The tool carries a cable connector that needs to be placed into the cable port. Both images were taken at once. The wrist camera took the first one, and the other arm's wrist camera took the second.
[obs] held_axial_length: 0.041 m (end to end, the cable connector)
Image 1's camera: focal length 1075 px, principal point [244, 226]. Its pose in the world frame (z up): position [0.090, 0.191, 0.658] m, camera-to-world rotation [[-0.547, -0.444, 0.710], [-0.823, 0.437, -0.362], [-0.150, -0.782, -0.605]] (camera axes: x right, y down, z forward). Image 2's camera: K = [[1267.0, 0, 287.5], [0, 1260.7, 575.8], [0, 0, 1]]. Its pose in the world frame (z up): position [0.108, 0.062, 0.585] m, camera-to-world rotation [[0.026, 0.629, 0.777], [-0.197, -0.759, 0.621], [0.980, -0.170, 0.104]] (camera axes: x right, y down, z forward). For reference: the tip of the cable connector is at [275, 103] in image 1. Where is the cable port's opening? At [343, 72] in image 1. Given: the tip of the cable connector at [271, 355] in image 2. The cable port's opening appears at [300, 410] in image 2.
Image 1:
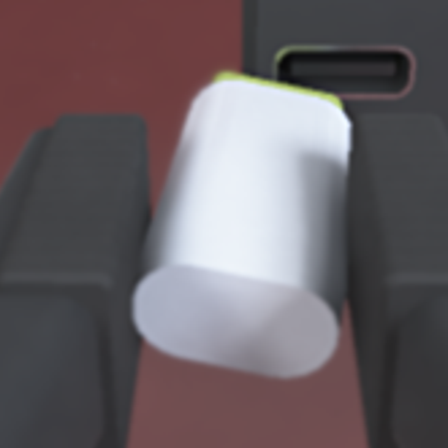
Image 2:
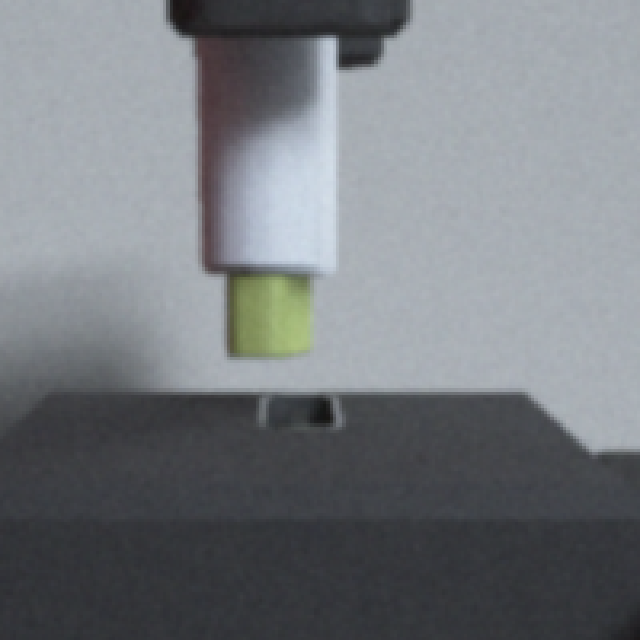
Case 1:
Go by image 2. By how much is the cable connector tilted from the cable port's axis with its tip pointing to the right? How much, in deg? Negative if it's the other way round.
0

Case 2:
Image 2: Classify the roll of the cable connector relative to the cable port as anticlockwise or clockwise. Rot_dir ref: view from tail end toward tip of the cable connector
Clockwise

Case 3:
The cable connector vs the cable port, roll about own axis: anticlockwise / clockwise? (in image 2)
Clockwise

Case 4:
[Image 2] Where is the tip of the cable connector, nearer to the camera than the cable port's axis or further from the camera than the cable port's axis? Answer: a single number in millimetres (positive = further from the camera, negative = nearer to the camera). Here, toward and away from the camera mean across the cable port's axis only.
7.5

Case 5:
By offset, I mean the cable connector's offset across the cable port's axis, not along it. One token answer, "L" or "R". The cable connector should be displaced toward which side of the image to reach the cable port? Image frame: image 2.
R

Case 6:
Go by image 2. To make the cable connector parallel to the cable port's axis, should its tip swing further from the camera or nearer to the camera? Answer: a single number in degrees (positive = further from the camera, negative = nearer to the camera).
5

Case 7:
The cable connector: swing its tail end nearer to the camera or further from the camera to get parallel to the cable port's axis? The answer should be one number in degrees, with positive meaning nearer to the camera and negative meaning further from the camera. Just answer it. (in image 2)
5

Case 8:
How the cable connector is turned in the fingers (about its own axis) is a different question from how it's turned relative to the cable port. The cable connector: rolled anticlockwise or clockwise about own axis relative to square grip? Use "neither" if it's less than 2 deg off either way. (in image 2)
Clockwise

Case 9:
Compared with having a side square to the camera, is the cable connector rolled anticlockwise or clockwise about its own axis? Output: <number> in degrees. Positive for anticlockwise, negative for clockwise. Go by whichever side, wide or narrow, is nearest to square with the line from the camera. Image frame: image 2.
-12
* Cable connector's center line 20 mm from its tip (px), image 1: [259, 190]
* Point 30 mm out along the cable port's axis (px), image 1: [369, 203]
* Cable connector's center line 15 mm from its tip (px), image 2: [270, 164]
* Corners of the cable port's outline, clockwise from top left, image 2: [267, 395], [331, 395], [337, 428], [263, 428]
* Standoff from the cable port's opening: 3.3 mm
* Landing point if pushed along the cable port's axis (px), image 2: [271, 394]
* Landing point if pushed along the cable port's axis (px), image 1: [274, 91]
